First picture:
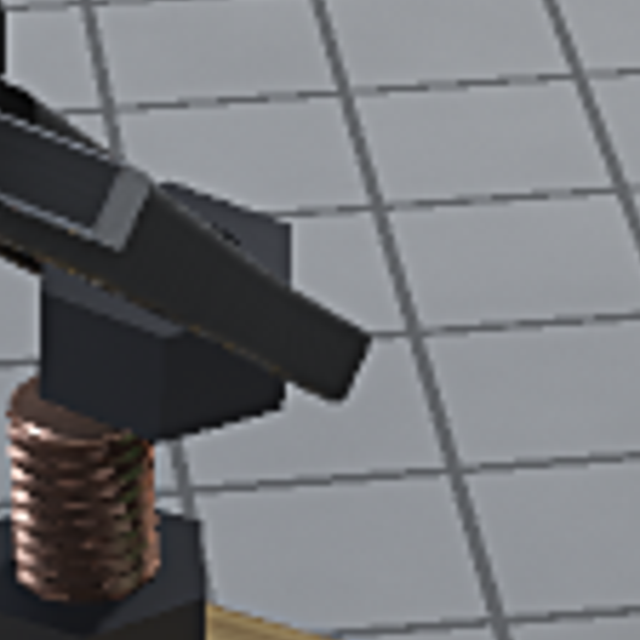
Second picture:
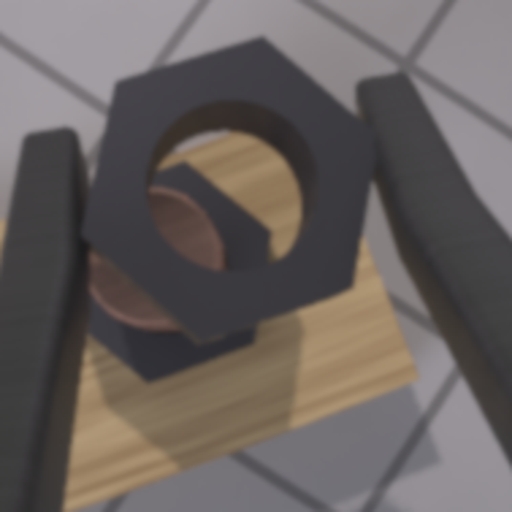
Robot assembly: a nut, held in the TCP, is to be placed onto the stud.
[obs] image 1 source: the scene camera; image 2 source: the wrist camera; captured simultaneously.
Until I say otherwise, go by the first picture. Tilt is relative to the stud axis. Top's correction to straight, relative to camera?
3° away from the camera.
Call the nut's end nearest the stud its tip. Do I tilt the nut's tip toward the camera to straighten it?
Yes.
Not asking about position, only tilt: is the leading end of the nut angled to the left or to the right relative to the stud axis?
left
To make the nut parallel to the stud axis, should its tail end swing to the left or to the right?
left
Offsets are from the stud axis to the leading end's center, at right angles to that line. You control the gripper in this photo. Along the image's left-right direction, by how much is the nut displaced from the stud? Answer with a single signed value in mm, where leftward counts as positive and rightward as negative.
-11.0 mm
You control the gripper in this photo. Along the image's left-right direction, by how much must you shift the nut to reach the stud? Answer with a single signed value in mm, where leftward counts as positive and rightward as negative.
+11.0 mm
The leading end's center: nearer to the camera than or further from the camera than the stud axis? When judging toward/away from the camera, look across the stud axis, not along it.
nearer
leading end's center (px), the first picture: [161, 365]
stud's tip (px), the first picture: [79, 399]
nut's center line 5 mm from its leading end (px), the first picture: [163, 333]
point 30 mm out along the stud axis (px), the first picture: [71, 202]
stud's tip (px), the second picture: [150, 255]
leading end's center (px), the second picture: [224, 206]
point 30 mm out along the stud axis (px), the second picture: [123, 230]
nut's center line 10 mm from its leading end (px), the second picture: [229, 194]
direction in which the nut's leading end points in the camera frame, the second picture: [-0.17, 0.16, 0.97]
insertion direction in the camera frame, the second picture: [-0.08, 0.15, 0.99]
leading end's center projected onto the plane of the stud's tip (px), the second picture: [226, 214]
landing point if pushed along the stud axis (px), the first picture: [163, 415]
